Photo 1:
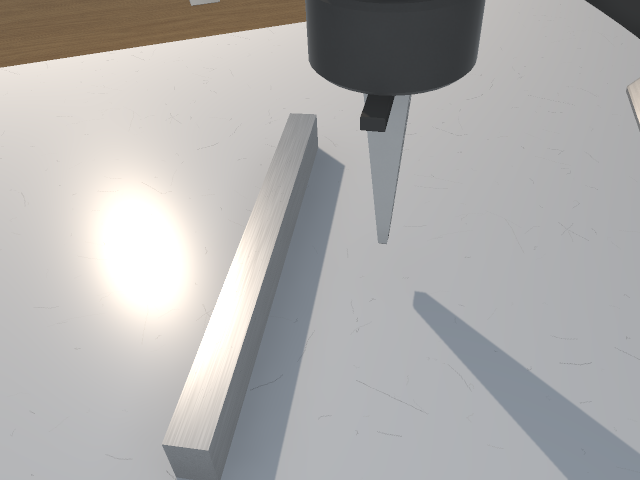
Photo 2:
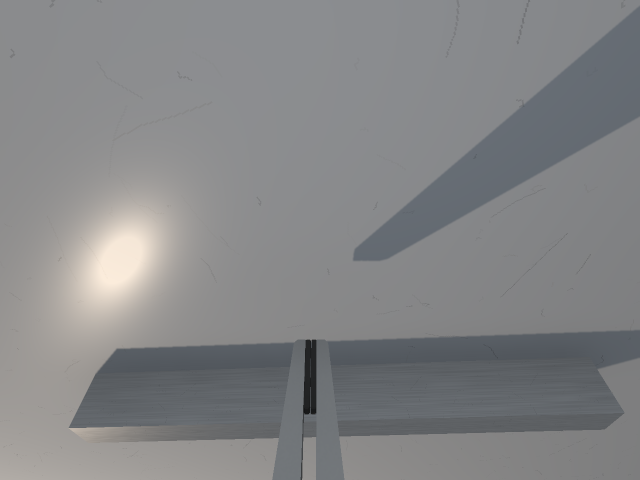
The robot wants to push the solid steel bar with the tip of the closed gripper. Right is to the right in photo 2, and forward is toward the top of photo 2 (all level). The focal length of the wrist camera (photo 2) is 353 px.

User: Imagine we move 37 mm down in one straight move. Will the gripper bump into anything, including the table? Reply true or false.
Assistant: true

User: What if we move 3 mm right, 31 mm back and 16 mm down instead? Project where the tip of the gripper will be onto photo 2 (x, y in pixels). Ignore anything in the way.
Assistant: (318, 348)

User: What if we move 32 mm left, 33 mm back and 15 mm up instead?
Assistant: (232, 423)

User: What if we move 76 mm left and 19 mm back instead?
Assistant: (124, 369)
